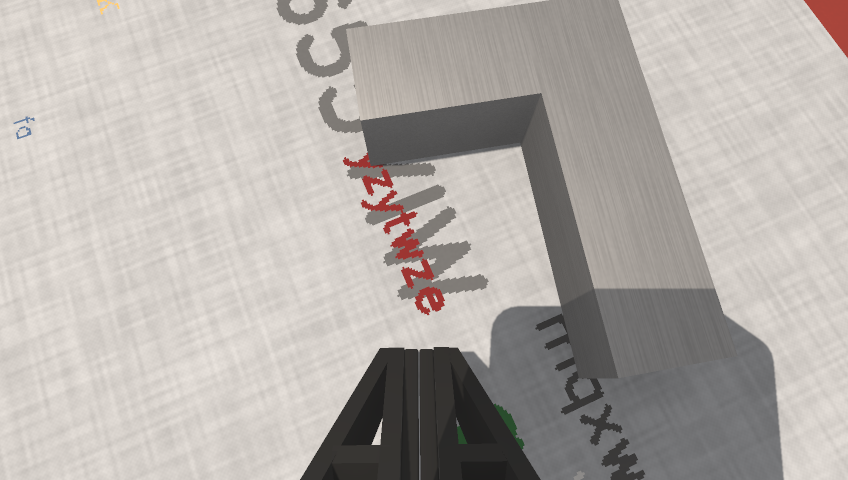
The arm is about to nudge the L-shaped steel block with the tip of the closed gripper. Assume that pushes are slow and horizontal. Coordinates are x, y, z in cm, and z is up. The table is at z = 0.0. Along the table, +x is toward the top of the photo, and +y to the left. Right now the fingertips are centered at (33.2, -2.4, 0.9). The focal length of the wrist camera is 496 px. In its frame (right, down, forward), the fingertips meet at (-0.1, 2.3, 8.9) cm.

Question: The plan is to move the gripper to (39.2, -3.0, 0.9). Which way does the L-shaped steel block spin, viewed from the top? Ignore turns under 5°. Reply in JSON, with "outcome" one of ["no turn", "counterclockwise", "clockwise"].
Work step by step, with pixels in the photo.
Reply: The push goes from (418, 365) to (446, 72).
In the photo, it goes mostly up.
The center of mass is at (544, 152).
The push's line passes left of the center of mass.
Pushing up, left of the center of mass, turns it clockwise.
Answer: {"outcome": "clockwise"}

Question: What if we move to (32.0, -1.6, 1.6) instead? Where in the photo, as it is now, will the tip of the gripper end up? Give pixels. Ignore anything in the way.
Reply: (369, 442)

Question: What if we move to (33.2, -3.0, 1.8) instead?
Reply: (458, 360)
